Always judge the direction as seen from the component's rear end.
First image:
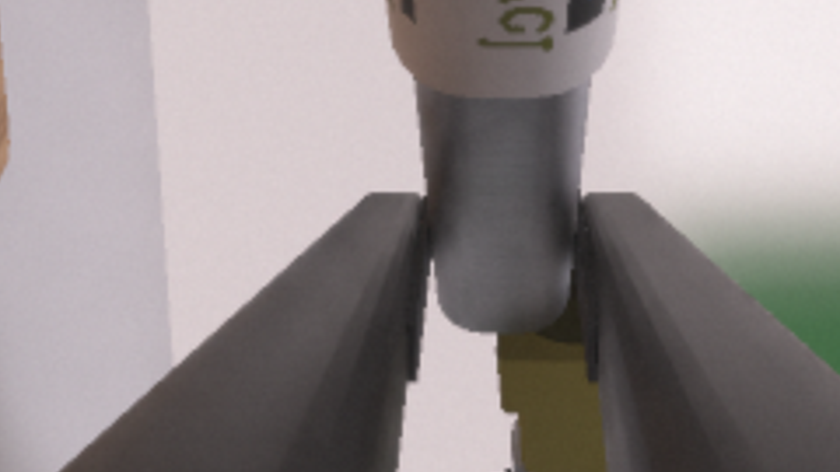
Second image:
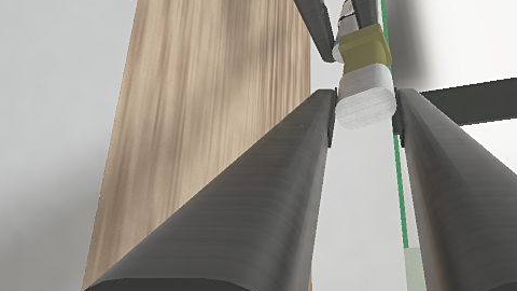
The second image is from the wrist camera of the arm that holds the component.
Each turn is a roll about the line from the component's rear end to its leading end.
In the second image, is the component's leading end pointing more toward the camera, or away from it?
away
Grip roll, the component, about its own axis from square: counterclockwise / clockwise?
counterclockwise
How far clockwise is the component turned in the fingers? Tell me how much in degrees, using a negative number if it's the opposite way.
-20
